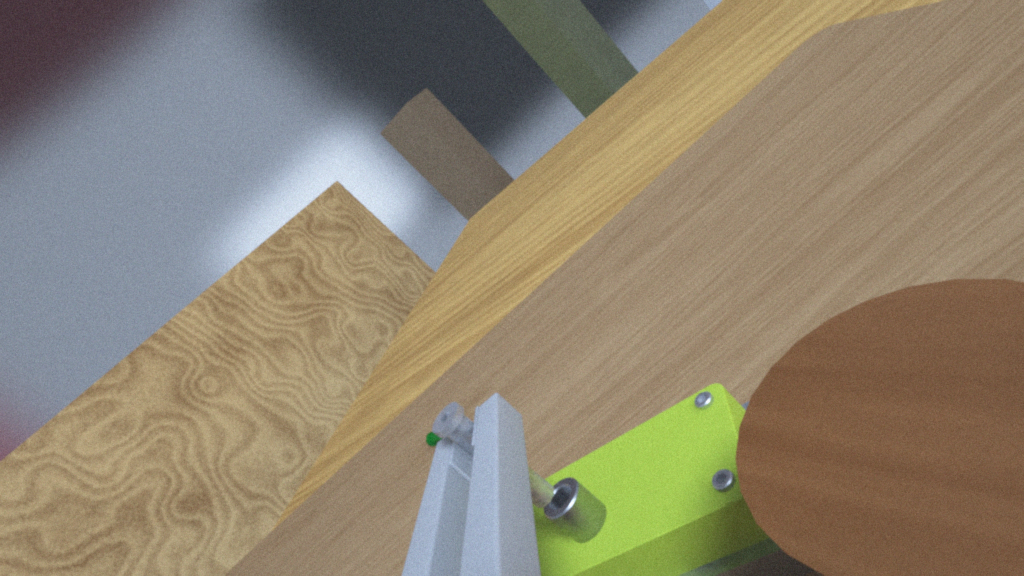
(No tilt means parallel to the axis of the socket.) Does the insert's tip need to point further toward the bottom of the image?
Yes
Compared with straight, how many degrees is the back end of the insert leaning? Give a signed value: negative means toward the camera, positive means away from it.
-3°
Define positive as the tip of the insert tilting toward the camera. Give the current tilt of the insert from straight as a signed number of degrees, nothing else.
-3
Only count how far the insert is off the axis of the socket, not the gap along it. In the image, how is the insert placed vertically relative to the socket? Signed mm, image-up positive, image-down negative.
-2.3 mm
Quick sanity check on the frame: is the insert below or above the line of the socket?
Below
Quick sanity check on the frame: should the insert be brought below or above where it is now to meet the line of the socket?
Above
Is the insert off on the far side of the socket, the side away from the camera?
No
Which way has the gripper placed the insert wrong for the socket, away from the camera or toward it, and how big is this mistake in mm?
Toward the camera, 2.7 mm.
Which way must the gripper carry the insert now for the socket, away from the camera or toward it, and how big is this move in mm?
Away from the camera, 2.7 mm.
